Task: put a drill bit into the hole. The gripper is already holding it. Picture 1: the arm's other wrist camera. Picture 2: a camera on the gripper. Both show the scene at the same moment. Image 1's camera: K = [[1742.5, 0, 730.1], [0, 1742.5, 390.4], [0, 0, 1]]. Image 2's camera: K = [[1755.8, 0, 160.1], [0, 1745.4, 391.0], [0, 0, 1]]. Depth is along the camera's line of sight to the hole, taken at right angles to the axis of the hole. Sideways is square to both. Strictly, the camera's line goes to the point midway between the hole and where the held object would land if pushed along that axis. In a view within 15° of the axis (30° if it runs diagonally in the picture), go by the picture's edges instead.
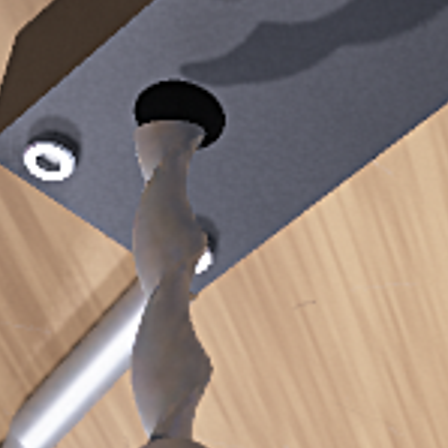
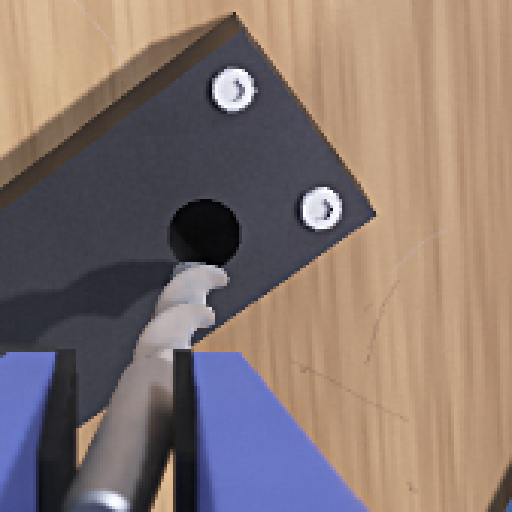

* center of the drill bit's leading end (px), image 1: (169, 132)
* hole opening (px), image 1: (180, 116)
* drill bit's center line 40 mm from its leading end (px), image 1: (172, 387)
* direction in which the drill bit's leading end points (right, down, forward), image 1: [-0.22, -0.70, 0.68]
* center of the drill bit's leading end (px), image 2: (200, 275)
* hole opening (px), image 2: (204, 235)
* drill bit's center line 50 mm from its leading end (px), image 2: (154, 390)
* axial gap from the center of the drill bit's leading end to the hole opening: 8.0 mm
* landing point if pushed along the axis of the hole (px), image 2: (199, 261)
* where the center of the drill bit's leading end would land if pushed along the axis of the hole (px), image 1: (177, 89)

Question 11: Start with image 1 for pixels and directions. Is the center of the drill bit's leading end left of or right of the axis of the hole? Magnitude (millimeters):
left, 0.7 mm

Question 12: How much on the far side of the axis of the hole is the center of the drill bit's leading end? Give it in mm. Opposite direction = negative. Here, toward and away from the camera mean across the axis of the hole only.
-3.6

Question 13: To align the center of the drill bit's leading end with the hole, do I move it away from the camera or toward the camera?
away
